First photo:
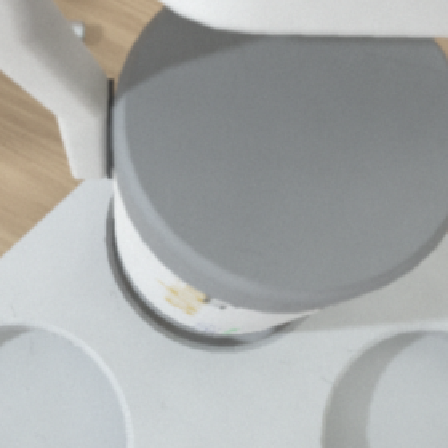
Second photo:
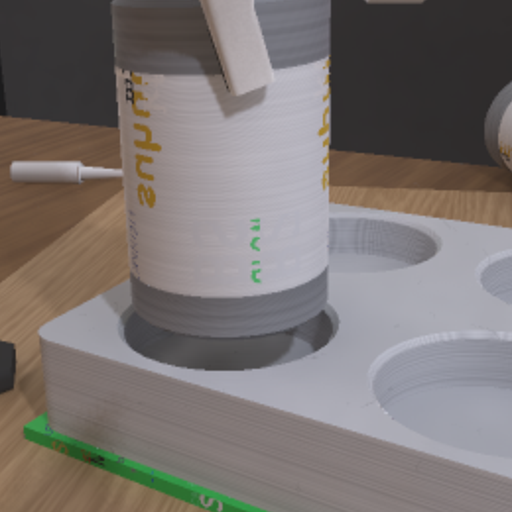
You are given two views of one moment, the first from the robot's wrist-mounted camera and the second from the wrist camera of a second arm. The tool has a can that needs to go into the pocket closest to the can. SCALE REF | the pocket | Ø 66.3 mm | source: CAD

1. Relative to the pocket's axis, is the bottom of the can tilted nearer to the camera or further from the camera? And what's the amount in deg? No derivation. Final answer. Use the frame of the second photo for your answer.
0°

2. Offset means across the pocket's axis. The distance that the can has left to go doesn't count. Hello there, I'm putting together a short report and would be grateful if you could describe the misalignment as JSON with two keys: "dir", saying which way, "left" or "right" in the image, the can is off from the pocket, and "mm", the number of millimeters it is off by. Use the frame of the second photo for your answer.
{"dir": "right", "mm": 0.8}

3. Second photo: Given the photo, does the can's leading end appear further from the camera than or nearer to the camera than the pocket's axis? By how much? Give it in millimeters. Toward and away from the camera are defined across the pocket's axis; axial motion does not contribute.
nearer, 1.3 mm

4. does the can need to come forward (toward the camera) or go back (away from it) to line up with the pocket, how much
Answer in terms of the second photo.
back, 1.3 mm
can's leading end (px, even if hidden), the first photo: (219,230)
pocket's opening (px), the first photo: (220,232)
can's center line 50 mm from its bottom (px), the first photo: (248,186)
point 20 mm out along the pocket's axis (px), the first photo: (230,218)
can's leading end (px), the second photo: (228,301)
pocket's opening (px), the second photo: (226,320)
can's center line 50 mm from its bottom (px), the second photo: (224,147)
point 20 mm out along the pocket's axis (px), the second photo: (224,261)
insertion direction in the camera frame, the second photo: [0.07, 0.94, 0.34]
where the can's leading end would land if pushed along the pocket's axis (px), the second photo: (229,321)
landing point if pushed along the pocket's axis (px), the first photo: (216,234)
